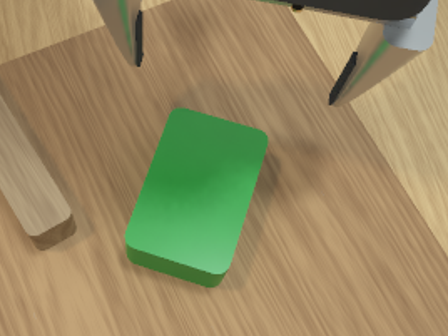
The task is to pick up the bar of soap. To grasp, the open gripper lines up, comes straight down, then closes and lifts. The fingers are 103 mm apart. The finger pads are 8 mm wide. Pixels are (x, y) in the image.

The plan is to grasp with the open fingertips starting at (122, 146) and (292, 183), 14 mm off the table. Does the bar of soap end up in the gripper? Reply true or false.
true
